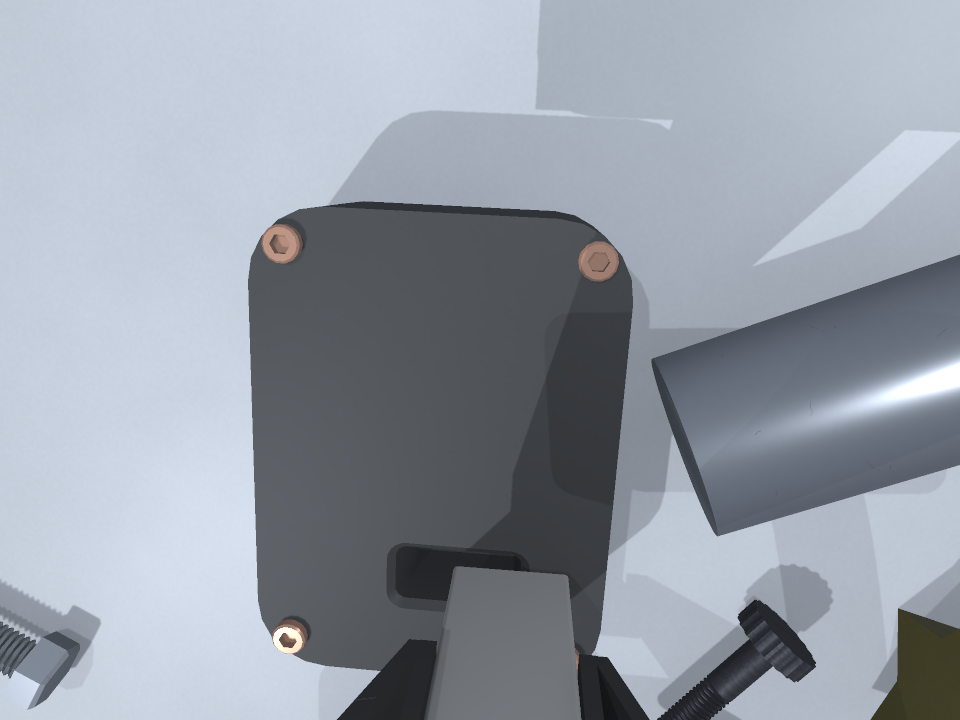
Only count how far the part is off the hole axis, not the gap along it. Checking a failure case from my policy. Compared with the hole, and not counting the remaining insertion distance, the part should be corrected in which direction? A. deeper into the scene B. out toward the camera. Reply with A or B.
A

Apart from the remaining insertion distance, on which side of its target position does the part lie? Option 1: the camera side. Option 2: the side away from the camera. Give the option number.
1

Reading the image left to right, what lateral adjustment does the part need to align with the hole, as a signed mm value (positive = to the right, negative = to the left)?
-8 mm
